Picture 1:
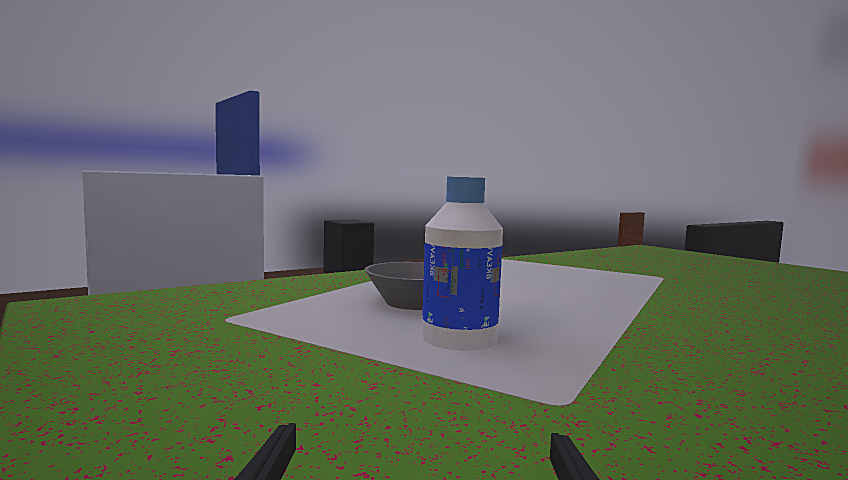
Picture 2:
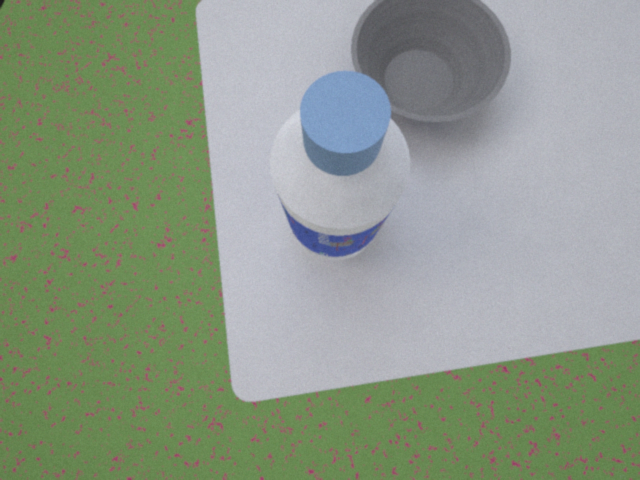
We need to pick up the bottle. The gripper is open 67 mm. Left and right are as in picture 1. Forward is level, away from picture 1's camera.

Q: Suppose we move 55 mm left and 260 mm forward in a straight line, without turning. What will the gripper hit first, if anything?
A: Nothing
